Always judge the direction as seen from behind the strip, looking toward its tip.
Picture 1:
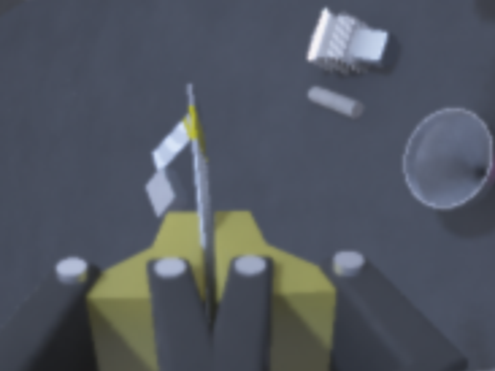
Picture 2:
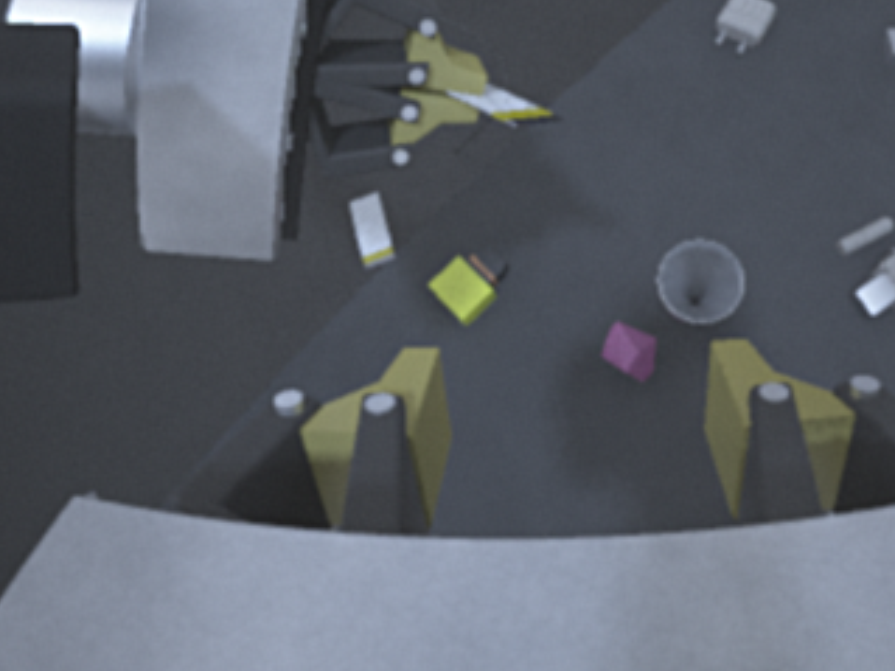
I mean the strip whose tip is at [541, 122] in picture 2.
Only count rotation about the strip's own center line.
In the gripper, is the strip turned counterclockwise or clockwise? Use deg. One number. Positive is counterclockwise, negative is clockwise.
4
